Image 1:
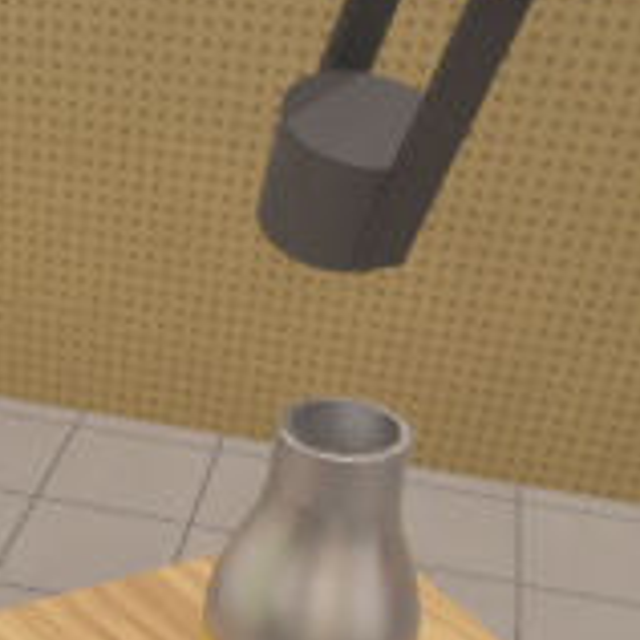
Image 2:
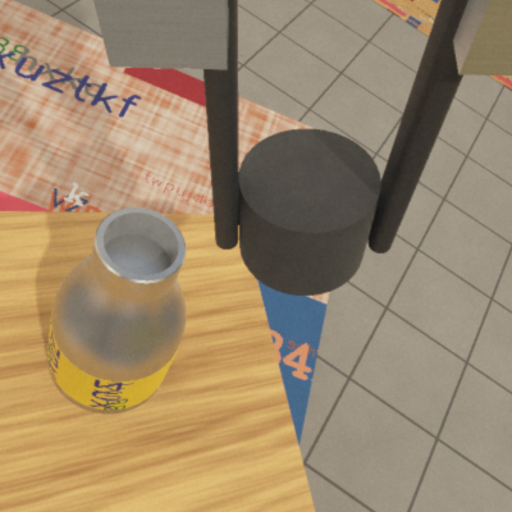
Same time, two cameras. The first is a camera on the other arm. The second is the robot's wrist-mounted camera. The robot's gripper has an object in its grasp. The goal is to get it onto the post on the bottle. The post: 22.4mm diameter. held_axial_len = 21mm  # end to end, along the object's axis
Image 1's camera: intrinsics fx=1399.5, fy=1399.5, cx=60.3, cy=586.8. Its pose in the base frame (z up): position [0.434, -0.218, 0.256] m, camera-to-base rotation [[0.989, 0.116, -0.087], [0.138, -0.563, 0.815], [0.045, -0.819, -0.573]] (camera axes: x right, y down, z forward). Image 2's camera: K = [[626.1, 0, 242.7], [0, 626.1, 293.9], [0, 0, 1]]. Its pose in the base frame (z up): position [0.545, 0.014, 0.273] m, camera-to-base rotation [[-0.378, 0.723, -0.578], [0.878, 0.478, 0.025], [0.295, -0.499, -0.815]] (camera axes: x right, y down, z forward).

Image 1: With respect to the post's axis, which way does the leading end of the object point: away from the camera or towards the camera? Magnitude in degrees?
Away, 16°

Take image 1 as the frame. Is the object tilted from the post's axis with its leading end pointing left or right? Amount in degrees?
Left, 6°

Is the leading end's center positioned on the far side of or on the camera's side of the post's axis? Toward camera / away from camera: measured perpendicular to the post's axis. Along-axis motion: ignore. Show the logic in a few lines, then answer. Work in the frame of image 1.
Image 1: leading end at (332, 223), post at (345, 426)
Image 2: leading end at (301, 244), post at (141, 242)
Let g be the gap along the axis, d the offset away from image 1's camera, and s the offset to the right in image 1
s ≈ -7.8 mm
In image 1 it looks 34.4 mm out along the axis: 0.89 g + 0.46 d + 0.01 s = 34.4
In image 2 it looks 33.4 mm across the axis (right is positive): 0.94 d - 0.35 s = 33.4
Solving: g = 21.9 mm, d = 32.6 mm
Final answer: Far side
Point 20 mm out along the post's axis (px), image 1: (365, 312)
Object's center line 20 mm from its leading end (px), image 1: (362, 123)
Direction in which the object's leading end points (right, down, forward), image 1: [-0.09, 0.61, 0.79]
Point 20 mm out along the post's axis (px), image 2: (156, 190)
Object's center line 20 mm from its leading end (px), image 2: (309, 181)
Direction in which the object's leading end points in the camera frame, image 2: [0.00, 0.55, 0.84]
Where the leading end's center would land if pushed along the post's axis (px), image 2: (268, 294)
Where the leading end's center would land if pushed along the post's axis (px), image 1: (314, 338)
